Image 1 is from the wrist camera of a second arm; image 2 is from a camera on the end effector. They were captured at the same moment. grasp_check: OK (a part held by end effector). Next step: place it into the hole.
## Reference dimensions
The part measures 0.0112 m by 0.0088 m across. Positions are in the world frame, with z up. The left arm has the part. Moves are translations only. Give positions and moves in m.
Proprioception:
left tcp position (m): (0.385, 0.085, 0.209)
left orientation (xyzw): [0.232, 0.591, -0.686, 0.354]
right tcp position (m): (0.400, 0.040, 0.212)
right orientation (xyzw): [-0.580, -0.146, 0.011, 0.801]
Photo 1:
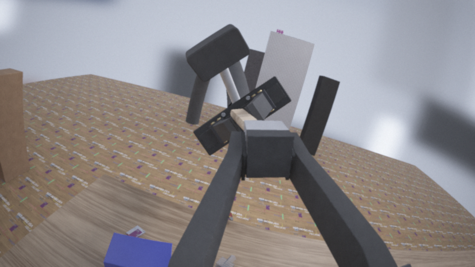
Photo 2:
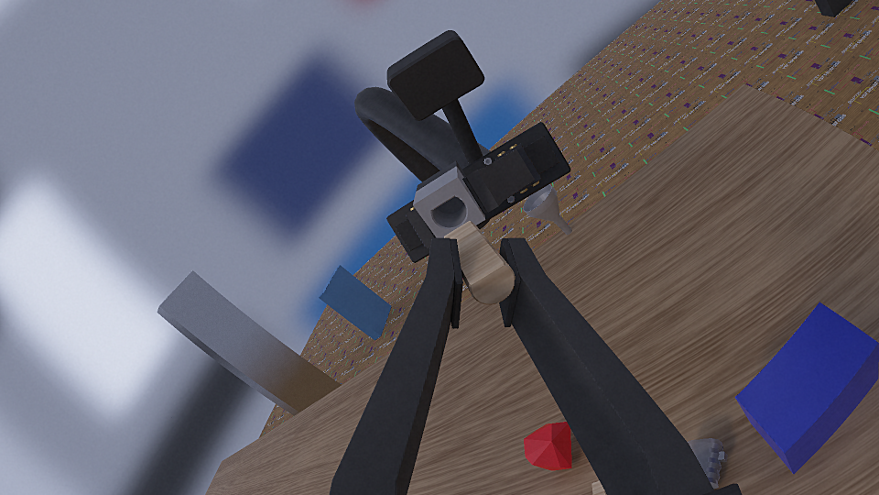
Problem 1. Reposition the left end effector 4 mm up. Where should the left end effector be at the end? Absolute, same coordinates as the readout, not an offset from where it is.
(0.385, 0.085, 0.213)
